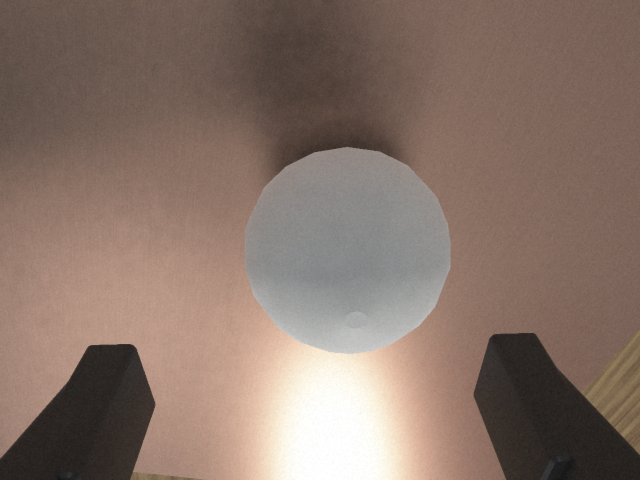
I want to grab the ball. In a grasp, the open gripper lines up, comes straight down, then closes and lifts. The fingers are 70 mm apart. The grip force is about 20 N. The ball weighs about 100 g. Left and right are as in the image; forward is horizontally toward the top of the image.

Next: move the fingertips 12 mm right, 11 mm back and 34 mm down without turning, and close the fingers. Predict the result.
It slips out of the fingers as they lift.

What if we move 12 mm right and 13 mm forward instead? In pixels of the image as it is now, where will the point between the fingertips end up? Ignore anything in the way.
(377, 324)
